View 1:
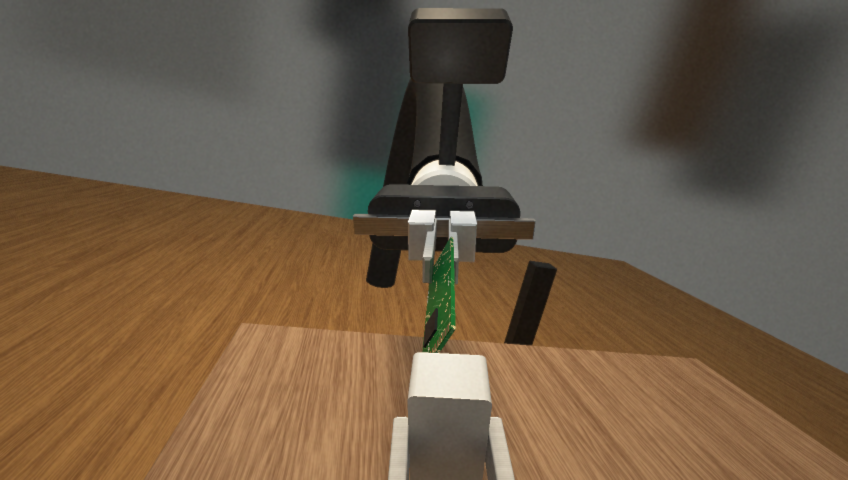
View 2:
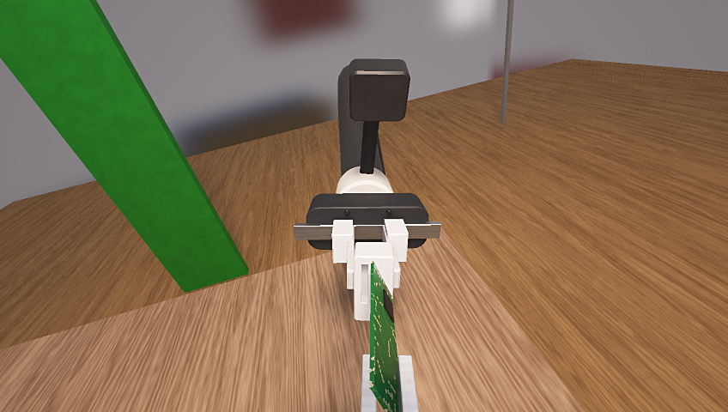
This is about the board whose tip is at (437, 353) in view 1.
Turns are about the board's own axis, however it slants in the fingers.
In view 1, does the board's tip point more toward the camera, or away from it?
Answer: Toward
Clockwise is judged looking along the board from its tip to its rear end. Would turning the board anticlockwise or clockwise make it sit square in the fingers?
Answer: Anticlockwise
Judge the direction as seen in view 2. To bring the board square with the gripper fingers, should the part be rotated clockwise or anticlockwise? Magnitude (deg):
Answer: Clockwise, 25.4°
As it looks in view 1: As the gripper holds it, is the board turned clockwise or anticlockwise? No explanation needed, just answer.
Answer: Clockwise
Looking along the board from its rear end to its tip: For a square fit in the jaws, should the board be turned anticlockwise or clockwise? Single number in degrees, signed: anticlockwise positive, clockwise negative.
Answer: -25.4
